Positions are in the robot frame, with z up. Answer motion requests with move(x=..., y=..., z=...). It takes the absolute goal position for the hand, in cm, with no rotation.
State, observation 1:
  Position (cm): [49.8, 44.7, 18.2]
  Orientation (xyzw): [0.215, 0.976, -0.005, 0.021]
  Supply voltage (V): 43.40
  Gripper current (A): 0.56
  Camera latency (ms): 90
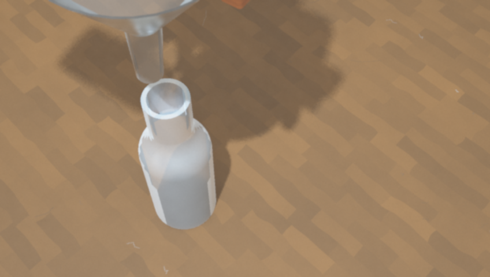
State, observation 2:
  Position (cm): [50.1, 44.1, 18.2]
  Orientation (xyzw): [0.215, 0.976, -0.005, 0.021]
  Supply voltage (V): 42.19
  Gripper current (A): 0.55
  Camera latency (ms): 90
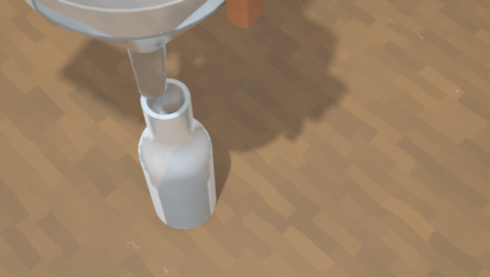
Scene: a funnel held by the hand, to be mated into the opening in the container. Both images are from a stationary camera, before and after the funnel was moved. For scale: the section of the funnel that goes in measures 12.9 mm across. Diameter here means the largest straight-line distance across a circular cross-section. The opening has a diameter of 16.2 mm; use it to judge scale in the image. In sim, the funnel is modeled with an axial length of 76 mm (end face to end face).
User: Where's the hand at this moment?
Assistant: [50.1, 44.1, 18.2]
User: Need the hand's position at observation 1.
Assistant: [49.8, 44.7, 18.2]
